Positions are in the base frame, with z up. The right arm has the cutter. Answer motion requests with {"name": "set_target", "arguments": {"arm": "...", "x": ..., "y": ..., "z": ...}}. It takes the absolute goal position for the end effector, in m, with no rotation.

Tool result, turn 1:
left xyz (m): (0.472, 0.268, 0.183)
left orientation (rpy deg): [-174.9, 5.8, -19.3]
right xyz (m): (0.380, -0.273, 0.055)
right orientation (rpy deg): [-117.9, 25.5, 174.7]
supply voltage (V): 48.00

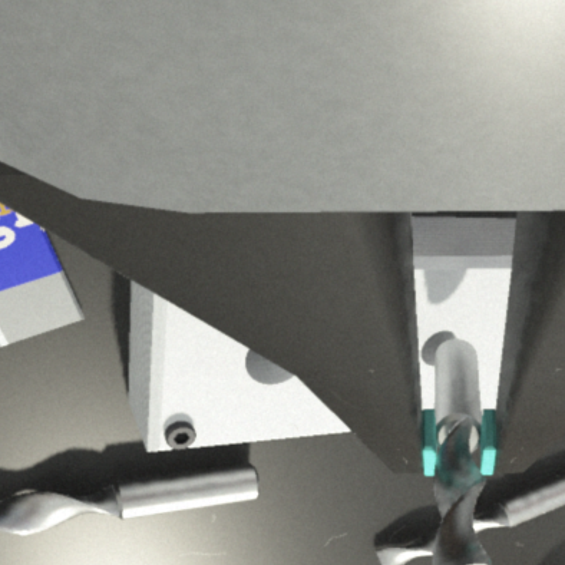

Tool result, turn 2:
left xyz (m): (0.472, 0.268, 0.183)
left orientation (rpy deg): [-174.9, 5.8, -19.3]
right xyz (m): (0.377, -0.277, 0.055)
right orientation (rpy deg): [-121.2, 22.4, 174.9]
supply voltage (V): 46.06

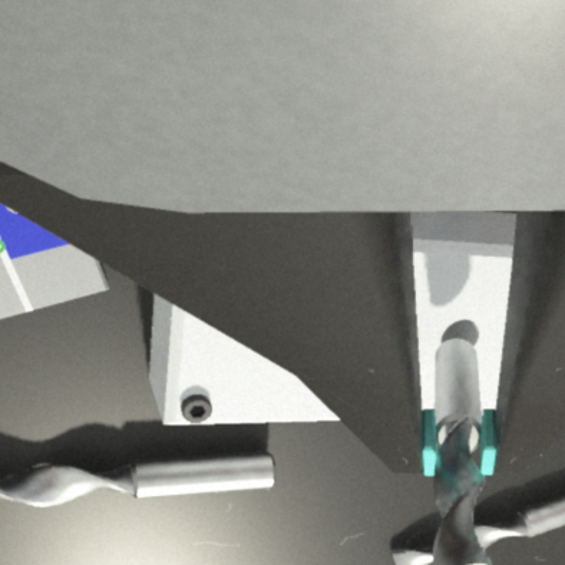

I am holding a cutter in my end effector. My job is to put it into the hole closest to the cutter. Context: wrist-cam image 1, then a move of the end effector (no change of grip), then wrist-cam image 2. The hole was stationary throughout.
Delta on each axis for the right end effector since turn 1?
(-0.003, -0.004, 0.000)

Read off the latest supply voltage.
46.06 V
